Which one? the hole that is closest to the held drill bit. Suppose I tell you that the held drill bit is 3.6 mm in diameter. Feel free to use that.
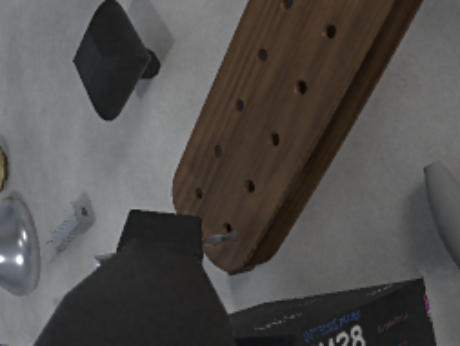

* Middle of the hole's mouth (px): [226, 229]
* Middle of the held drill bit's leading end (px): [236, 235]
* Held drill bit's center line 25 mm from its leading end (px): [174, 247]
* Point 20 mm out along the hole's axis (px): [178, 238]
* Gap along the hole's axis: 0.7 mm
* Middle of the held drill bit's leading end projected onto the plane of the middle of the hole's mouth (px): [238, 235]

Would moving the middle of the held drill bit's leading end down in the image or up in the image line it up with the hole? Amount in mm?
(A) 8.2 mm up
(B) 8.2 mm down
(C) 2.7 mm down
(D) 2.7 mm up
D

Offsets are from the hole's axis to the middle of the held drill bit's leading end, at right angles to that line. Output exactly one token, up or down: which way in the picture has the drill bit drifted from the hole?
down

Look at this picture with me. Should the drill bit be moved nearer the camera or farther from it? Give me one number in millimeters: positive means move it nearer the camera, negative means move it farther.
-4.9 mm

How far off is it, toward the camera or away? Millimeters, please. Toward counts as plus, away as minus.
+4.9 mm

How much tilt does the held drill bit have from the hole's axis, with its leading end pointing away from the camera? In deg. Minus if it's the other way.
0.0
